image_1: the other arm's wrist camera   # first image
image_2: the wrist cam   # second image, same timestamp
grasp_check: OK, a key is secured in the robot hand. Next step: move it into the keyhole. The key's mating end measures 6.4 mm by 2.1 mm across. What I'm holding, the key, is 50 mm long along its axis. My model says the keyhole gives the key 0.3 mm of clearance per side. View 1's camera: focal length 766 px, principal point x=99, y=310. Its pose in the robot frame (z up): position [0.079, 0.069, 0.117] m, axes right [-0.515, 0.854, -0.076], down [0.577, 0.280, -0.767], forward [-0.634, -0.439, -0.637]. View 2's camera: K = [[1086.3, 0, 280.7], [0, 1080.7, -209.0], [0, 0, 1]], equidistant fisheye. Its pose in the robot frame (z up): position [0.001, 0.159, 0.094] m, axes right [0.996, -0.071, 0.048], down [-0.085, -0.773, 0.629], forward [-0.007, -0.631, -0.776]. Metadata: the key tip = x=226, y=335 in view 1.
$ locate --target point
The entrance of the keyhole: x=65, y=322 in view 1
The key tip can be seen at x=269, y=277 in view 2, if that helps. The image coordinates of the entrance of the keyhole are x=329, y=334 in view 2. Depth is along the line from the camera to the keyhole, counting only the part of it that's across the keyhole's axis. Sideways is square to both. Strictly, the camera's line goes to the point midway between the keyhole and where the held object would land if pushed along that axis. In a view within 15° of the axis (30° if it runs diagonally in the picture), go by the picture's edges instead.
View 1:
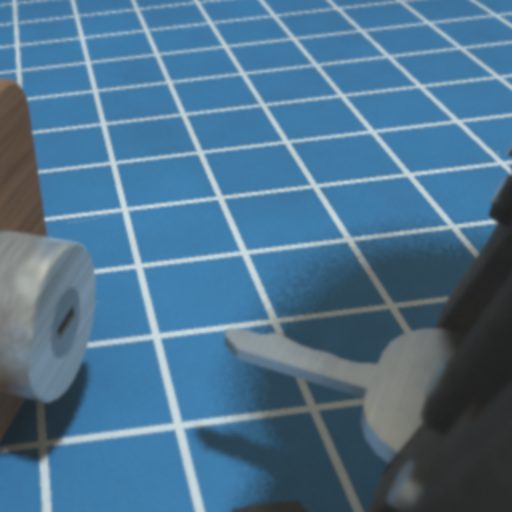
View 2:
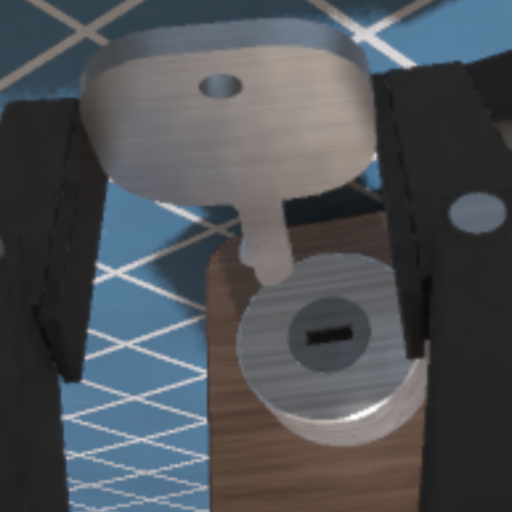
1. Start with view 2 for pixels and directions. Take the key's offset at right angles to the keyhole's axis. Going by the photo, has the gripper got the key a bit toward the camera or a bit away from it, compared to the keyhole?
A bit toward the camera, 1 mm.

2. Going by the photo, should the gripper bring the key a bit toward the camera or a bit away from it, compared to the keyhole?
A bit away from the camera, 1 mm.

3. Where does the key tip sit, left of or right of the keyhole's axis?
Left
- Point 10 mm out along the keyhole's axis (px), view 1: x=120, y=333
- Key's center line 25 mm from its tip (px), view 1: x=388, y=384
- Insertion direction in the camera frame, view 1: [-0.93, -0.18, 0.33]
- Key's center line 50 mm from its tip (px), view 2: x=212, y=39
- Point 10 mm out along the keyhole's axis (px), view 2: x=314, y=310
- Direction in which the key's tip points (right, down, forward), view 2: [0.09, 0.77, 0.63]
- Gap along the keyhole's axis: 27 mm
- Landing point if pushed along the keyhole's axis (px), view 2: x=316, y=350
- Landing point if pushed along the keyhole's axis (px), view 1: x=69, y=305

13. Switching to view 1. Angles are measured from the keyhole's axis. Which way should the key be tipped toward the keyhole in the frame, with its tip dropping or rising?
dropping

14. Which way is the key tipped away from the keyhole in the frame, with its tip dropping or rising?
rising
